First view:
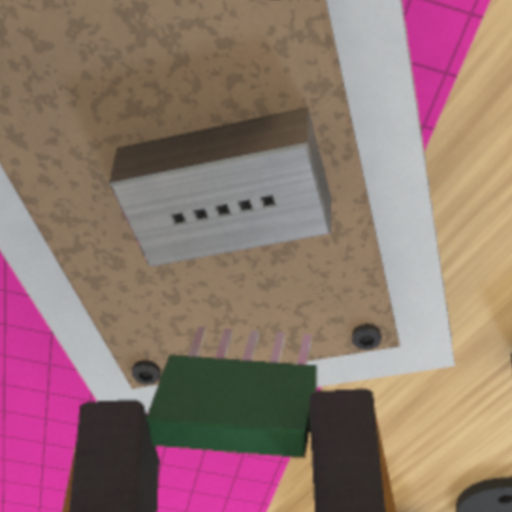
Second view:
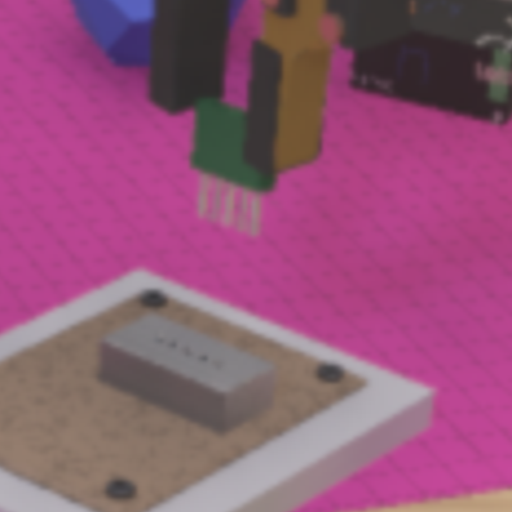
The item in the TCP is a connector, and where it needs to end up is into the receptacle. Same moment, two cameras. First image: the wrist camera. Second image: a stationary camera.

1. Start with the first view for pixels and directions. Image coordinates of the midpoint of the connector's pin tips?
[254, 333]
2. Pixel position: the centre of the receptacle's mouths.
[222, 210]
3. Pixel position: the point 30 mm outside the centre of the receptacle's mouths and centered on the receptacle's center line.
[207, 357]
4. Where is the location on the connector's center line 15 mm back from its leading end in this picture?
[234, 409]
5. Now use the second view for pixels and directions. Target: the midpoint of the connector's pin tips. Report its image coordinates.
[227, 224]
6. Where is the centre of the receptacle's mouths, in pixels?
[188, 350]
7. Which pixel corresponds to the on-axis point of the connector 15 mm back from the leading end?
[236, 141]
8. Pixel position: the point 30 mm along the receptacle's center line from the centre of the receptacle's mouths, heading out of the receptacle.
[200, 199]
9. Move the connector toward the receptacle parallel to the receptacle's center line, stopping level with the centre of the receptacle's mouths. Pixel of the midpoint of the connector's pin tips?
[215, 362]
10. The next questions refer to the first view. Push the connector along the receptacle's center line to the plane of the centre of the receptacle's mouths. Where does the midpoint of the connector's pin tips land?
[263, 202]
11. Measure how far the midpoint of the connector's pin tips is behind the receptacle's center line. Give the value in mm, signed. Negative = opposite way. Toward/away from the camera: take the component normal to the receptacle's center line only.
-2
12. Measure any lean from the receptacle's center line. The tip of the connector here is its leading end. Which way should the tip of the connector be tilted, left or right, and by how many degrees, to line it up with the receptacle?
Left, 7 degrees
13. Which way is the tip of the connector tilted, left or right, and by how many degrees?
Right, 7 degrees
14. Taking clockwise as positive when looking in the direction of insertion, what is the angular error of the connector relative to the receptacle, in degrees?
12°
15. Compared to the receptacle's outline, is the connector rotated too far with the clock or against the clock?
with
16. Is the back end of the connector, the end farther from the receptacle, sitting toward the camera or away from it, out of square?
Toward the camera
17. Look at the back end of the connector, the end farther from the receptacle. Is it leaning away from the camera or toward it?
Toward it
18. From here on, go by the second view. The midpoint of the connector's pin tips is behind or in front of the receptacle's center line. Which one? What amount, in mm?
in front, 4 mm
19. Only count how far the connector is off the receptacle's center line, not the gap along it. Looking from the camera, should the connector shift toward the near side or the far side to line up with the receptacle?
Far side
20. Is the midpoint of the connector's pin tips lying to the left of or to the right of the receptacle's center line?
right
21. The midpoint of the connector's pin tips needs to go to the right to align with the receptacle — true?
no
